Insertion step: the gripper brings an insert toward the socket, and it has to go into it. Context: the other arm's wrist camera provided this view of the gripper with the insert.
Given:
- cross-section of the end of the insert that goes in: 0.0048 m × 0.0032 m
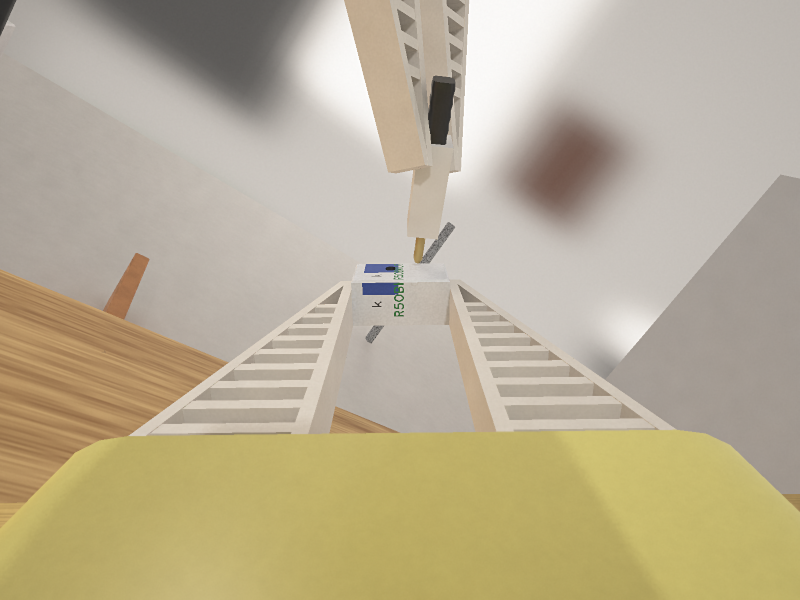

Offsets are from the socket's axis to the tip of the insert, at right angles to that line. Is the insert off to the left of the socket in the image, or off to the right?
It's off to the right.
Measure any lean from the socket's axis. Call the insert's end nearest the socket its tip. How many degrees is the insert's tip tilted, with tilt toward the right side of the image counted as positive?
-7°
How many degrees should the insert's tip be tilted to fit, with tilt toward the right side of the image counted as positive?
7°
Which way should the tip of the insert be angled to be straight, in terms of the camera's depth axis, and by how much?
Toward the camera, 18°
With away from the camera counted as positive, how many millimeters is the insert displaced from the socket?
3.2 mm
